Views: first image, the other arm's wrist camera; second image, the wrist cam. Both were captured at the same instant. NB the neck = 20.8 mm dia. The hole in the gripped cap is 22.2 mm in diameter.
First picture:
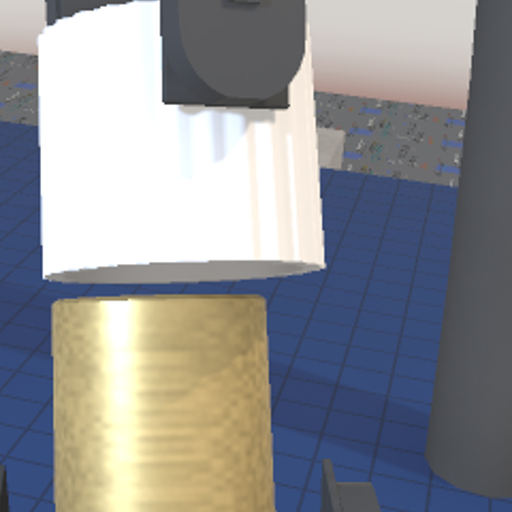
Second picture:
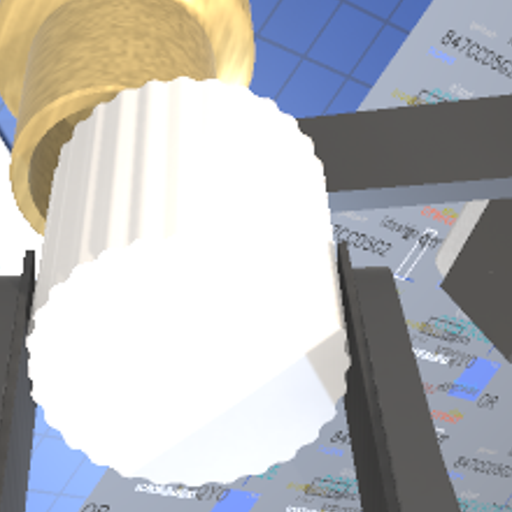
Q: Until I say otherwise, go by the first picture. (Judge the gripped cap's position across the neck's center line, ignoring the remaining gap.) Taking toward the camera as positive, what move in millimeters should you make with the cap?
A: -6.6 mm

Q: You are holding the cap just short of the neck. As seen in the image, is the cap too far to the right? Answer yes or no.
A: Yes

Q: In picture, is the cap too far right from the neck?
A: Yes

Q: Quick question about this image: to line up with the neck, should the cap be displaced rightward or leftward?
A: It should be displaced leftward.
